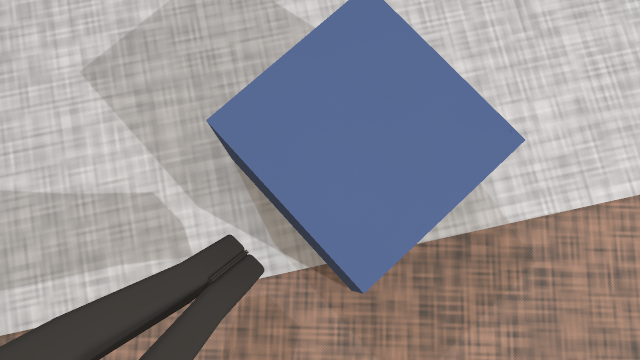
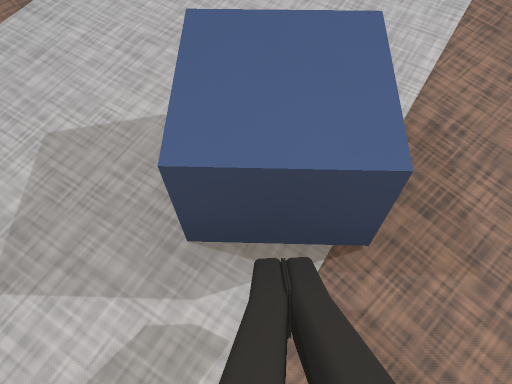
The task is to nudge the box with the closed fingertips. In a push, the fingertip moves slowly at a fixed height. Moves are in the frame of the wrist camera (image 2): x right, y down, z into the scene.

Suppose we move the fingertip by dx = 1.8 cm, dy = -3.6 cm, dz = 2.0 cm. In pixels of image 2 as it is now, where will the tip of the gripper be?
(322, 183)

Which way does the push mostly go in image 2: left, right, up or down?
up

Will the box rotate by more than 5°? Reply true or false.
true

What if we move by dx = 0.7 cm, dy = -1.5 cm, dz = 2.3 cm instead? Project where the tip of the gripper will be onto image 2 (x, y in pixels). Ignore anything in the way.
(297, 233)

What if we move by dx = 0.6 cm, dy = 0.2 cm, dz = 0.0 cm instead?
(299, 285)
